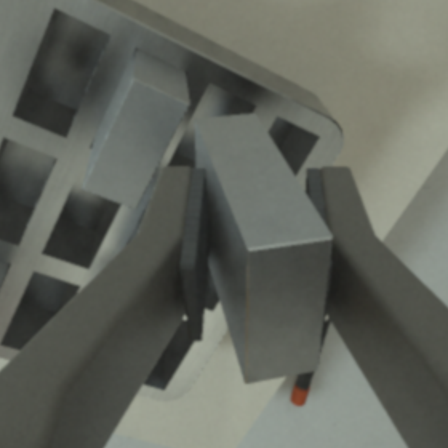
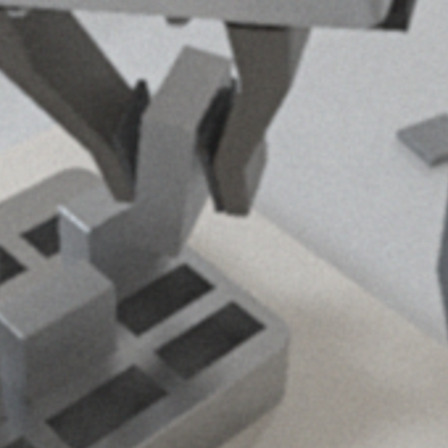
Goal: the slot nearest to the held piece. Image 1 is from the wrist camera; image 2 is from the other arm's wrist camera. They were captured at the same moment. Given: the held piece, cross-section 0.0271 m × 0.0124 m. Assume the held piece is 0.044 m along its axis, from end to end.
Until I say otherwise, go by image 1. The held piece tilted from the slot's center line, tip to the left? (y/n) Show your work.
Tip at (225, 174)
30 mm back along its center line: (262, 260)
If it were straight, that would be at (244, 252)
The difference has a component of 16.5 px to the right
At about 5.95 px/mm, that's 16.5 / 5.95 = 2.8 mm
Its back end leans asin(2.8 / 30) = 5° that way, so its tip points to the left
=> yes

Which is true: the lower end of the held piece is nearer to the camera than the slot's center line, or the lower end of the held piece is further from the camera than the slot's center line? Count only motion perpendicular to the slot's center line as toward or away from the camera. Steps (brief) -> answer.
Image 1: tip at (225, 174), slot at (208, 142)
Image 2: tip at (173, 215), slot at (161, 298)
Let g be the gap along the axis, d the offset away from image 1's camera, and s the offset to the right in image 1
s ≈ 2.3 mm
In image 1 it looks 7.4 mm out along the axis: 0.39 g + 0.92 d - 0.02 s = 7.4
In image 2 it looks 20.9 mm out along the axis: 0.7 g - 0.7 d - 0.13 s = 20.9
Solving: g = 27.0 mm, d = -3.3 mm
=> nearer

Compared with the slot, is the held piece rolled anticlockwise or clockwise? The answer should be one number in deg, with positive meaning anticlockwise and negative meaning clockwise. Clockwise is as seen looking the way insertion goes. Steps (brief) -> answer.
Across its tip, its midline runs from (196, 177) to (253, 171)
Matched to the slot, that would run from (199, 164) to (250, 183)
So it's rolled about 29° anticlockwise
=> 29

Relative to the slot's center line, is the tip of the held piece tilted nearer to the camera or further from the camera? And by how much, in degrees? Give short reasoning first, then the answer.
Tip at (225, 174)
30 mm back along its center line: (262, 260)
If it were straight, that would be at (244, 252)
The difference has a component of 13.1 px further from the camera
At about 4.93 px/mm, that's 13.1 / 4.93 = 2.7 mm
Its back end leans asin(2.7 / 30) = 5° that way, so its tip points nearer to the camera
=> nearer, 5 degrees
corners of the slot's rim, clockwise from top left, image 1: (209, 82), (256, 105), (206, 196), (160, 177)
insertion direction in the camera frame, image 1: [-0.15, -0.46, 0.88]
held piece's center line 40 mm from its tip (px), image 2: (188, 97)
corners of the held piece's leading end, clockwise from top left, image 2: (169, 173), (214, 187), (177, 260), (130, 244)
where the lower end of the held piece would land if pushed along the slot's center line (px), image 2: (172, 291)
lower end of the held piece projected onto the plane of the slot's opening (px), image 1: (214, 128)
